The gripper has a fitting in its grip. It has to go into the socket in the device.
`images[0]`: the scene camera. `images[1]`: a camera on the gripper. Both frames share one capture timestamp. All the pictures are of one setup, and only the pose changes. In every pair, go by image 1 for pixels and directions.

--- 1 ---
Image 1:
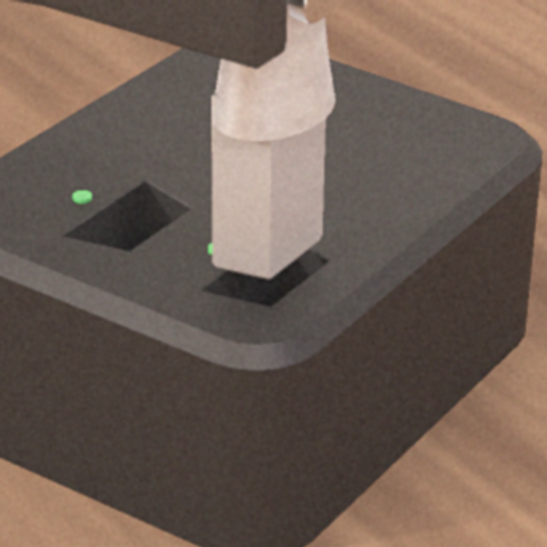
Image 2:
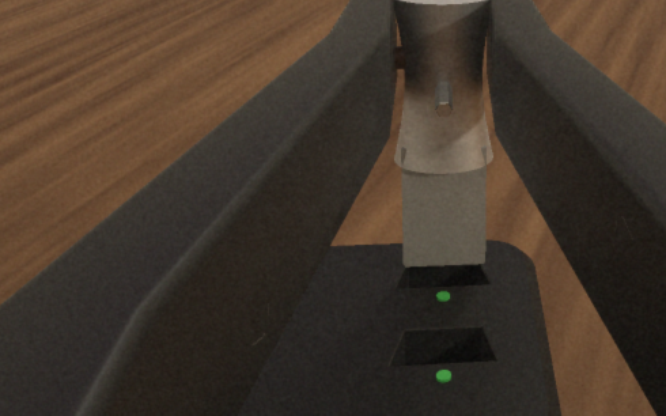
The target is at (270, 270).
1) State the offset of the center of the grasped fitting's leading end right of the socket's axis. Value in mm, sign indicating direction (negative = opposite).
0
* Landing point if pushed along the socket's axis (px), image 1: (271, 272)

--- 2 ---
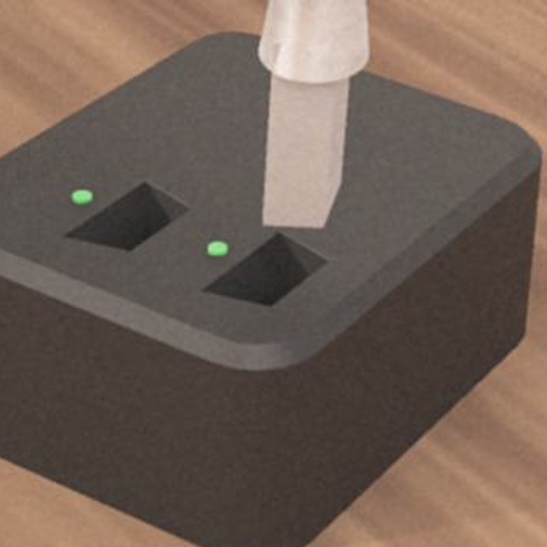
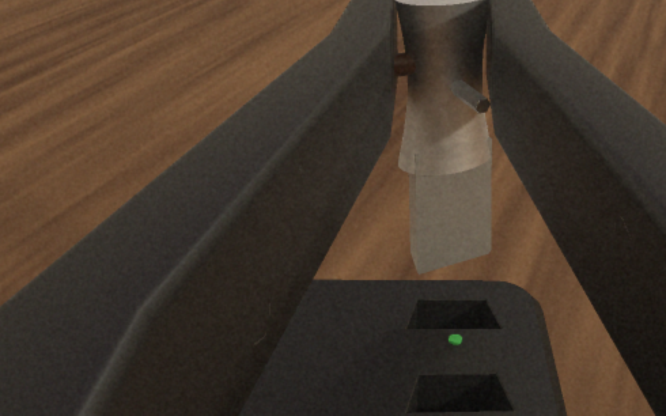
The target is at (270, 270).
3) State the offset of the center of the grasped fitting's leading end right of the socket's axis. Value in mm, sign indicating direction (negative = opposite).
3
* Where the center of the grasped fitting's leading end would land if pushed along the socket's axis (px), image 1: (301, 273)

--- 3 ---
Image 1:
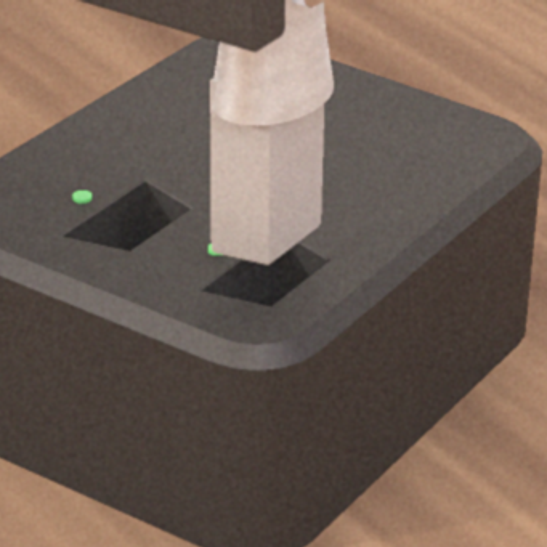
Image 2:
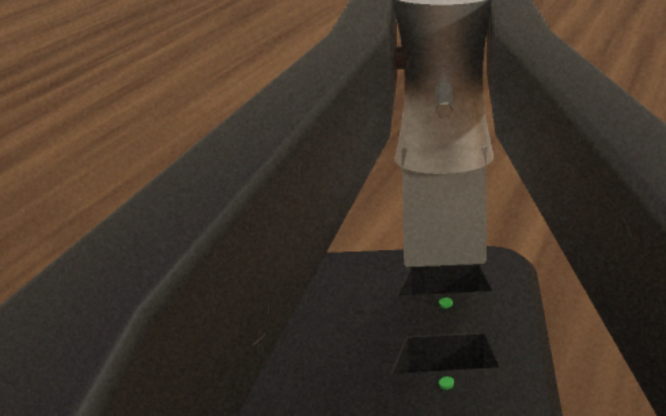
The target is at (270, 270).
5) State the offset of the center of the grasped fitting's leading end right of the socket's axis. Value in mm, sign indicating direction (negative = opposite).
0
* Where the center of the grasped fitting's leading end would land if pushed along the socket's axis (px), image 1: (270, 270)

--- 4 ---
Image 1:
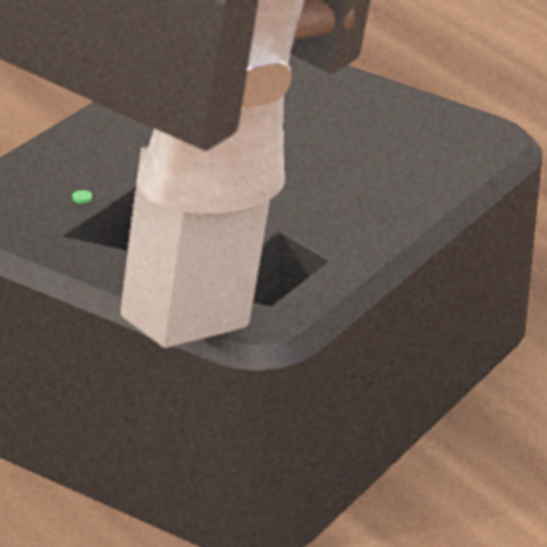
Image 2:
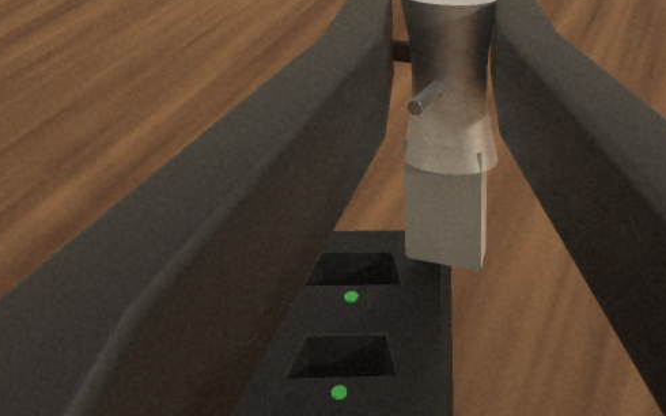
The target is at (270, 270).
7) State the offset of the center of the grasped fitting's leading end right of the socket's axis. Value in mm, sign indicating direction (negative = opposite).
-8
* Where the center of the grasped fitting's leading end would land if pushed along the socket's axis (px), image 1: (190, 336)

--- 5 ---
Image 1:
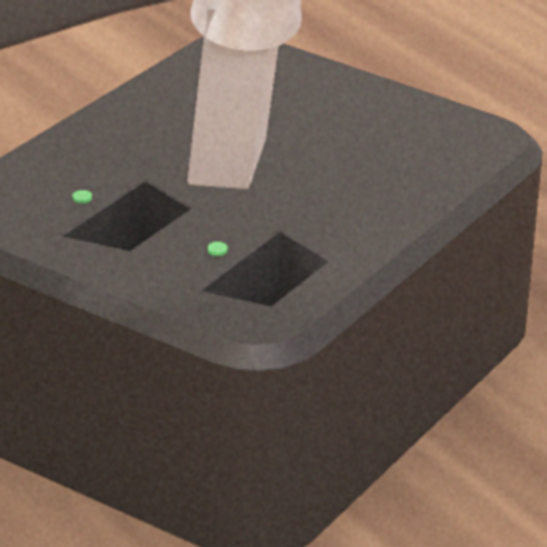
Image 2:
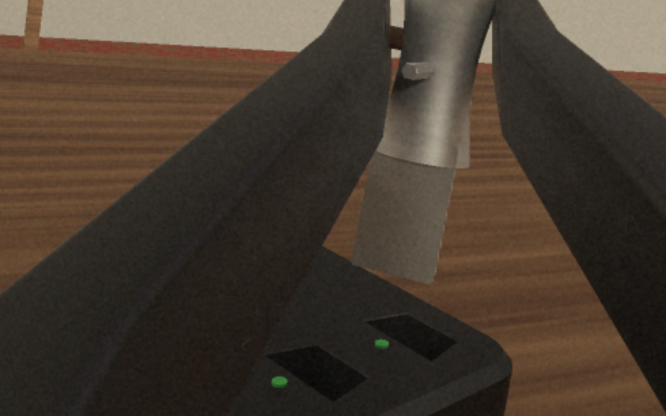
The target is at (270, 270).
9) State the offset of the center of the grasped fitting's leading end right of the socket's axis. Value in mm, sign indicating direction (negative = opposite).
-4
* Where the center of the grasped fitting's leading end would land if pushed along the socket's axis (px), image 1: (228, 253)

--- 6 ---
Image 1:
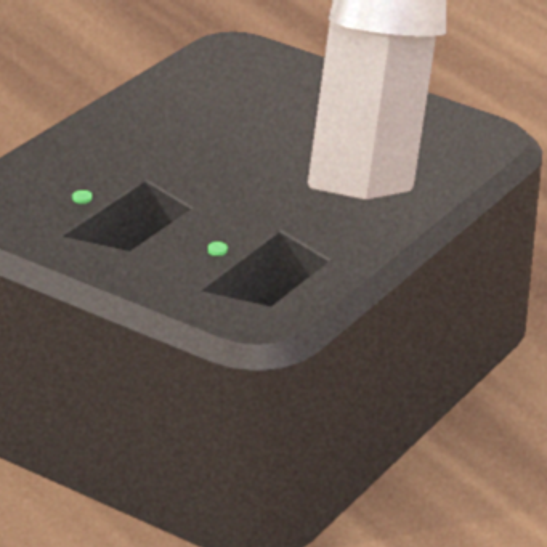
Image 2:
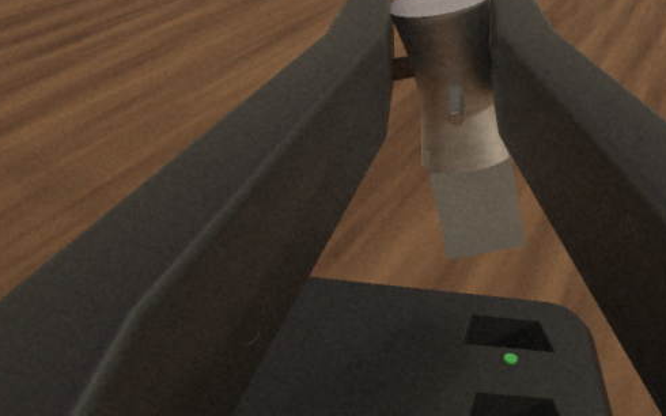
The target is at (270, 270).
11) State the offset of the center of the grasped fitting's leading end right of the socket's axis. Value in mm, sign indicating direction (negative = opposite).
10
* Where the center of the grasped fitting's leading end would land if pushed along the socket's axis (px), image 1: (360, 275)
